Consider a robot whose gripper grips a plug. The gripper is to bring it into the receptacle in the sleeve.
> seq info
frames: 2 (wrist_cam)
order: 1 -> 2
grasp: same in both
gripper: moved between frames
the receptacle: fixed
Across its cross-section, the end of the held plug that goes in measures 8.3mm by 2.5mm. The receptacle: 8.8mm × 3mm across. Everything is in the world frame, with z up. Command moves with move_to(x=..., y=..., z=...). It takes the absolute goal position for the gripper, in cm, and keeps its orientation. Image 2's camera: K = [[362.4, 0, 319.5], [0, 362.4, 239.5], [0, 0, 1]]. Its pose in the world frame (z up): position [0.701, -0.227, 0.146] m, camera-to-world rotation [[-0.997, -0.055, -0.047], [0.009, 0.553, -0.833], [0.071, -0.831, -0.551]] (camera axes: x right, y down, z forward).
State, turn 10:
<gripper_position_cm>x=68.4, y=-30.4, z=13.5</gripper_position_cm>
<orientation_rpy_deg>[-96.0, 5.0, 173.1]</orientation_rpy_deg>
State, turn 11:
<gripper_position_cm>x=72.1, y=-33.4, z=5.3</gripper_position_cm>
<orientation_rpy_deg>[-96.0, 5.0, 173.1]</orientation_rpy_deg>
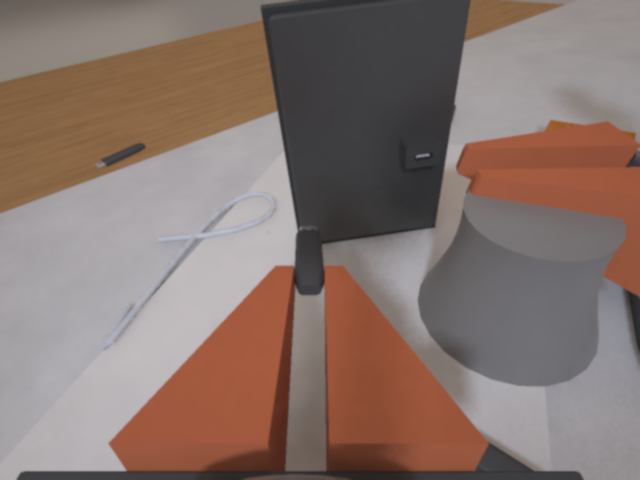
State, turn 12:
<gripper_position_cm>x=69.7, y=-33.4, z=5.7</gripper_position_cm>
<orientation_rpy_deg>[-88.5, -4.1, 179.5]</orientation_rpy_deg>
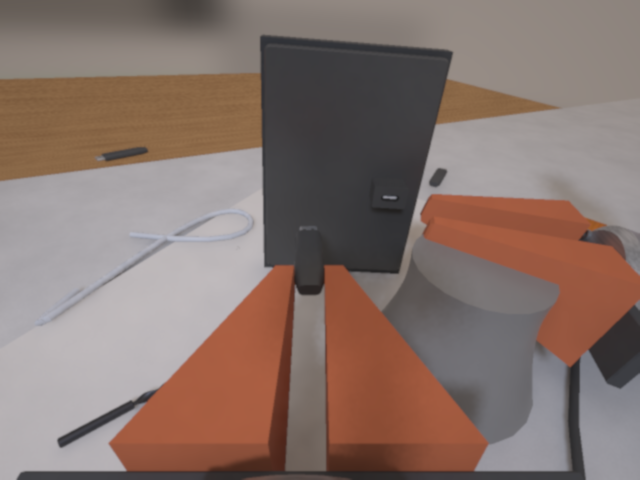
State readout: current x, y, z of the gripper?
x=69.7, y=-33.4, z=5.7
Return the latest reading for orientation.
[-88.5, -4.1, 179.5]
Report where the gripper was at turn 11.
x=72.1, y=-33.4, z=5.3
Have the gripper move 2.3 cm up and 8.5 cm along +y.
move_to(x=69.7, y=-24.9, z=8.0)
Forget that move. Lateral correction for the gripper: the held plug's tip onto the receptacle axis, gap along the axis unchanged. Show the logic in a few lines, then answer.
Now at x=69.7, y=-33.4, z=5.7
Move by x=-4.1, y=0.0, z=0.7
x: 69.7 - 4.1 = 65.6
y: -33.4 + 0.0 = -33.4
z: 5.7 + 0.7 = 6.4
So: move_to(x=65.6, y=-33.4, z=6.4)
